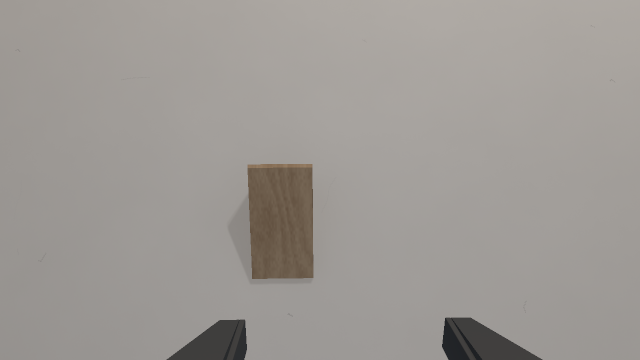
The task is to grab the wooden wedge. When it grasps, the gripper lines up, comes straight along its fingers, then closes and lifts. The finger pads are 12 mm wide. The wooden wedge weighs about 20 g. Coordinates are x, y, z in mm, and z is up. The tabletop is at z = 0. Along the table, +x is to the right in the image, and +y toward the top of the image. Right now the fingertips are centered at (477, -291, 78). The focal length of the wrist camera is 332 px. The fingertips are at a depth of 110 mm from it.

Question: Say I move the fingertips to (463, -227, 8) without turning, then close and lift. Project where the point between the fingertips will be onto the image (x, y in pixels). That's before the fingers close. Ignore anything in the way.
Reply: (309, 192)

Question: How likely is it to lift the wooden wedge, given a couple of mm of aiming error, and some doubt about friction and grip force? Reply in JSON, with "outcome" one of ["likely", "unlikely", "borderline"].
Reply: {"outcome": "borderline"}
